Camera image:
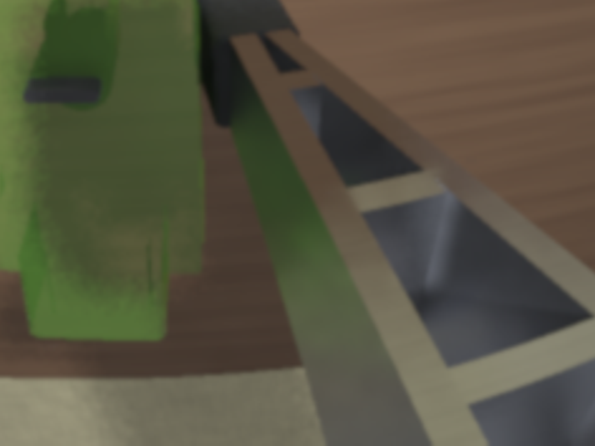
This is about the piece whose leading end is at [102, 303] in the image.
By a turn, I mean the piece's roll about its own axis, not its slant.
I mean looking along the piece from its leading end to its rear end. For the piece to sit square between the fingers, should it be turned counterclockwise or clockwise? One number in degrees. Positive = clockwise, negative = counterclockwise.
10.3
